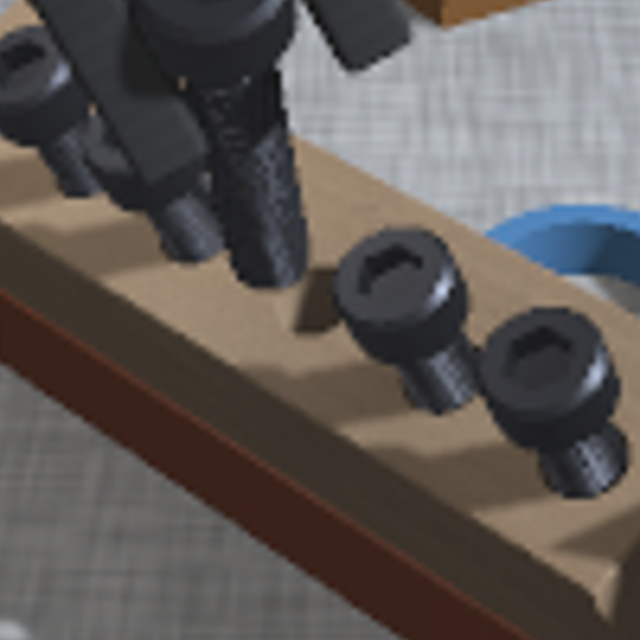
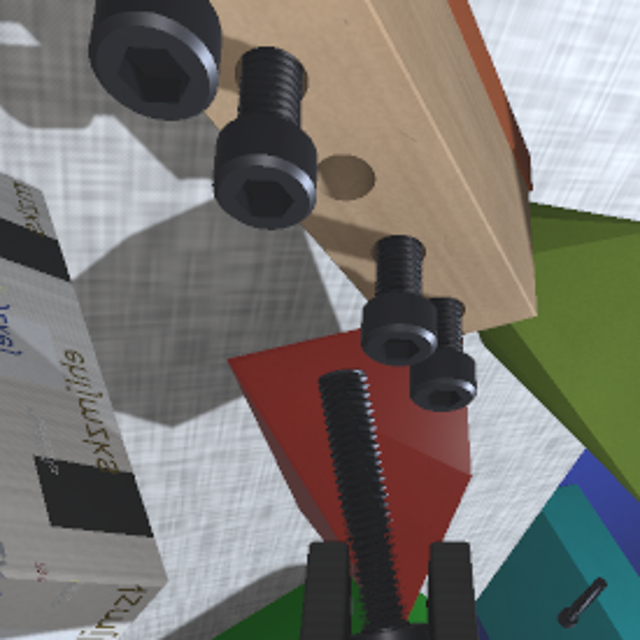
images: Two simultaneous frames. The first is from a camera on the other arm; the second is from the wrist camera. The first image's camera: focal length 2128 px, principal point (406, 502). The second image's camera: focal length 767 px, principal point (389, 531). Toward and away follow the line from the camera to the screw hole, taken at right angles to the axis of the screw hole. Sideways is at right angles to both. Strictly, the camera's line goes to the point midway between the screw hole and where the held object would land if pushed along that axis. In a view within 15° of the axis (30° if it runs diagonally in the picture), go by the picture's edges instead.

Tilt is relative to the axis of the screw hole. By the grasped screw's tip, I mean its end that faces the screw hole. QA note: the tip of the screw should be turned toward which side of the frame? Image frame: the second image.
Right
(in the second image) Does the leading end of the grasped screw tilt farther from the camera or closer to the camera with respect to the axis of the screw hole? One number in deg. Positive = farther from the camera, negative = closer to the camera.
-13
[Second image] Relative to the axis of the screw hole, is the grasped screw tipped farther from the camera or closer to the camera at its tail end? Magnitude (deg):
farther, 13°
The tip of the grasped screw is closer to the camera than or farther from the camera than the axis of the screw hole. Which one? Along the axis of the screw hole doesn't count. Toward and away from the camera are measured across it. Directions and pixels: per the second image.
farther
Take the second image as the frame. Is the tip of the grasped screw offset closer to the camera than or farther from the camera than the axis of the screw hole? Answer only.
farther
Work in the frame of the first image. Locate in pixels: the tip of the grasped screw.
(270, 257)
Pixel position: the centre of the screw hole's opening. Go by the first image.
(316, 300)
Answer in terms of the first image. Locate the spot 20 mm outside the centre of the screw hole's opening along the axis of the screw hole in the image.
(249, 190)
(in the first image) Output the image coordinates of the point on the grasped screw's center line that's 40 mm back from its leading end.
(218, 16)
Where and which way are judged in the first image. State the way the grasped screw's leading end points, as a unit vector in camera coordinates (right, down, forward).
[0.04, 0.35, 0.93]
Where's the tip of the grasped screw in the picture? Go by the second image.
(341, 375)
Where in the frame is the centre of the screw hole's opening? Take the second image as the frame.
(344, 178)
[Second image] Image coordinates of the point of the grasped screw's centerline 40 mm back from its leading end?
(386, 630)
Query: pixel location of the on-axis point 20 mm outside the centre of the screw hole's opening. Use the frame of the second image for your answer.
(341, 294)
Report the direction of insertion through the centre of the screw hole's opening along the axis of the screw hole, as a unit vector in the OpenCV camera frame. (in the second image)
[0.00, -0.95, 0.30]
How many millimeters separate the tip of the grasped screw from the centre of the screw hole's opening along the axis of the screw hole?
25.3 mm
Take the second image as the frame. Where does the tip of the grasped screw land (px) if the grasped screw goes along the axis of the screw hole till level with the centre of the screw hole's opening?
(344, 239)
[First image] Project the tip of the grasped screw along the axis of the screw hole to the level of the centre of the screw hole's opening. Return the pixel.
(355, 394)
